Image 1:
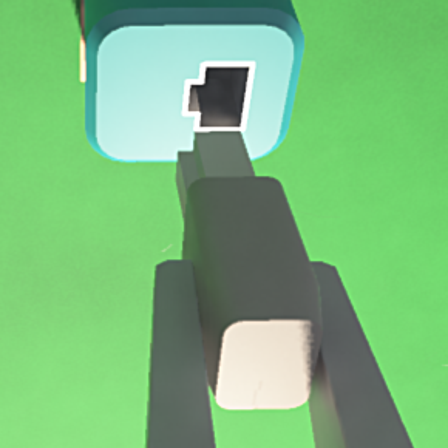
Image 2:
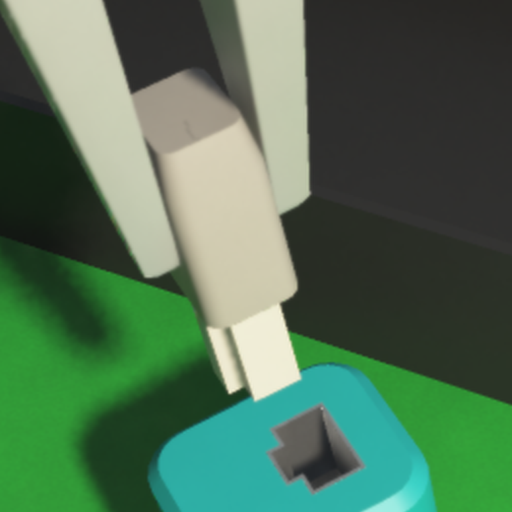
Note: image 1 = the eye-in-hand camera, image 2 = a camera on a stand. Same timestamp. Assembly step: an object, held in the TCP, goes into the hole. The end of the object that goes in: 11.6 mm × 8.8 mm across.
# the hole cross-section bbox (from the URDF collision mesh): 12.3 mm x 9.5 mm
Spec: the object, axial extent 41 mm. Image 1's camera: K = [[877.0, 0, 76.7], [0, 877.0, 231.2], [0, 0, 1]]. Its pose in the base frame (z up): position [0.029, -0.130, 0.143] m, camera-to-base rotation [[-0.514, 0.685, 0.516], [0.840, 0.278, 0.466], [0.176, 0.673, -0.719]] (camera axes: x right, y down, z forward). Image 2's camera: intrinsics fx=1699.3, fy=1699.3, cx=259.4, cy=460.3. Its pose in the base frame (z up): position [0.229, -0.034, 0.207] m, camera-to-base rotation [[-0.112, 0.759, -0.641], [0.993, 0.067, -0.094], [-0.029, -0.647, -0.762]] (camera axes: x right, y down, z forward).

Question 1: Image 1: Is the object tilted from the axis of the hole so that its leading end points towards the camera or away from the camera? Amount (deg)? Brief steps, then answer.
If it were straight, the object would be seen about 40° from end-on
It's seen about 34° from end-on
Its back end leans 40 - 34 = 6° towards the camera, so its leading end points away from the camera
=> 6° away
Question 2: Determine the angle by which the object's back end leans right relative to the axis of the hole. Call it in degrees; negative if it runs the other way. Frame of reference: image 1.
3
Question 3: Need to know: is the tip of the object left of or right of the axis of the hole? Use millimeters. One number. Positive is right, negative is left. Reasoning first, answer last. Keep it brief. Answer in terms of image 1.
Leading end at (213, 163), hole at (223, 97)
Gap along the axis ≈ 19.4 mm
Pushed straight in, it lands at (200, 88)
Its miss has a component of 21.0 px left
Scale that way ≈ 6.24 px/mm
Offset = 21.0 / 6.24 = 3.4 mm
=> -3.4
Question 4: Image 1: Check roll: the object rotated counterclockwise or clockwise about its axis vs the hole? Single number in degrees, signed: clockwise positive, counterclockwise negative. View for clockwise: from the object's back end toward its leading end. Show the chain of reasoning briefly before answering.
Across its leading end, its midline runs from (183, 164) to (243, 163)
Matched to the hole, that would run from (183, 164) to (243, 163)
So it's rolled about 0°
=> 0
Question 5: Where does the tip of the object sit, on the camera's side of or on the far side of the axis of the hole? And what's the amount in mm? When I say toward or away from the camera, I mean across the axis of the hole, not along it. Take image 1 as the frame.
2.7 mm to the camera's side
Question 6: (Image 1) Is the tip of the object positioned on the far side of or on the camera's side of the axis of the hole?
camera's side
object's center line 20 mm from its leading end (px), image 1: (236, 247)
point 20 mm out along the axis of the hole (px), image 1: (239, 175)
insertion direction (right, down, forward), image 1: [0.00, -0.68, 0.73]
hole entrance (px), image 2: (317, 447)
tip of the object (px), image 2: (259, 365)
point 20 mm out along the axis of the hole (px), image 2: (291, 357)
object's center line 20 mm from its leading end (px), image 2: (224, 250)
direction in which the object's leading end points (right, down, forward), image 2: [0.22, 0.66, 0.72]
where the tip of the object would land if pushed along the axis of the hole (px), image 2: (286, 451)
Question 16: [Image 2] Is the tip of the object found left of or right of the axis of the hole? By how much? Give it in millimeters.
4.2 mm left
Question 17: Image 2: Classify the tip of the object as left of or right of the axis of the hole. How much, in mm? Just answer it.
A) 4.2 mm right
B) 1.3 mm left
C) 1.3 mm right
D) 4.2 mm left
D
